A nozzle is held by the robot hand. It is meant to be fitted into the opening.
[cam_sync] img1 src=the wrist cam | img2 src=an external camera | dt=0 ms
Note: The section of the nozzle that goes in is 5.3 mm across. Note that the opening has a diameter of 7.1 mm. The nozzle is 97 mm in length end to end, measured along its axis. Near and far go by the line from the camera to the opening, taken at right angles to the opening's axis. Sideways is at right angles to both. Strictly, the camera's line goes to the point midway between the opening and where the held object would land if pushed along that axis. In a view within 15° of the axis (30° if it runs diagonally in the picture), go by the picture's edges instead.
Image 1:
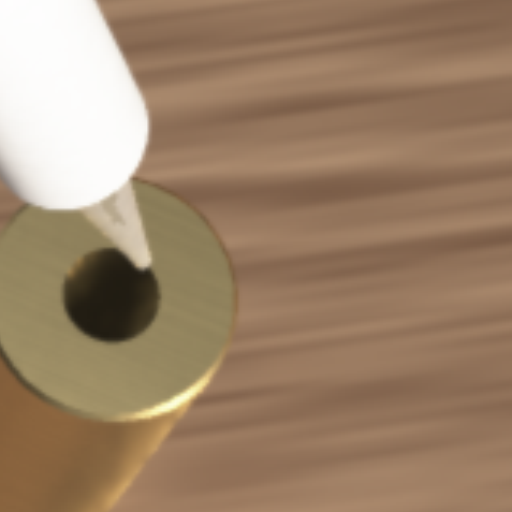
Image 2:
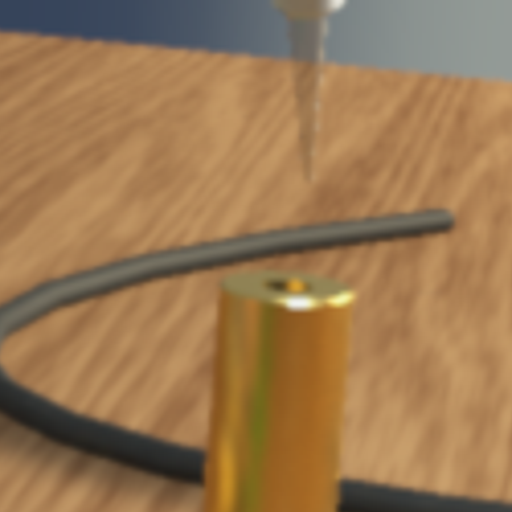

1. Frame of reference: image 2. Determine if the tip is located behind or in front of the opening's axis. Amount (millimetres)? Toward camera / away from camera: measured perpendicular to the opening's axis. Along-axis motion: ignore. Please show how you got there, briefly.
Image 2: tip at (308, 181), opening at (287, 285)
Image 1: tip at (142, 260), opening at (111, 295)
Let g be the gap along the axis, d the offset away from image 2's camera, and s the offset to the right in image 2
s ≈ 1.7 mm
In image 2 it looks 14.4 mm out along the axis: 0.98 g + 0.22 d = 14.4
In image 1 it looks 0.7 mm across the axis (right is positive): 0.72 d + 0.7 s = 0.7
Solving: g = 14.8 mm, d = -0.7 mm
Final answer: in front, 0.7 mm
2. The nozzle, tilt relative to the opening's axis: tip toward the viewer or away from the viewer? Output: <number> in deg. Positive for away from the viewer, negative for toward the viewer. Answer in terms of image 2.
18
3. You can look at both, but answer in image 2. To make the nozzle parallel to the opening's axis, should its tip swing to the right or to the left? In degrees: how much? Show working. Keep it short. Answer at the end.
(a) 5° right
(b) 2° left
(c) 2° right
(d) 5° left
Tip at (308, 181)
20 mm back along its center line: (307, 49)
If it were straight, that would be at (319, 36)
The difference has a component of 11.8 px to the left
At about 7.47 px/mm, that's 11.8 / 7.47 = 1.6 mm
Its tail end leans asin(1.6 / 20) = 5° that way, so its tip points to the right
Final answer: d
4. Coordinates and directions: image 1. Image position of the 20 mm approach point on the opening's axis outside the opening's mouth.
(157, 210)
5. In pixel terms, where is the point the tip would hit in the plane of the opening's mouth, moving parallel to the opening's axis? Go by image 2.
(299, 287)
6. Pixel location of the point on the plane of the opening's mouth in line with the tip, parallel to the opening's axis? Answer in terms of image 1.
(109, 320)
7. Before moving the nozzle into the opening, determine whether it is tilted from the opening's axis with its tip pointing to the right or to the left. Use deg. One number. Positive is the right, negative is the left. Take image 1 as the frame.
16
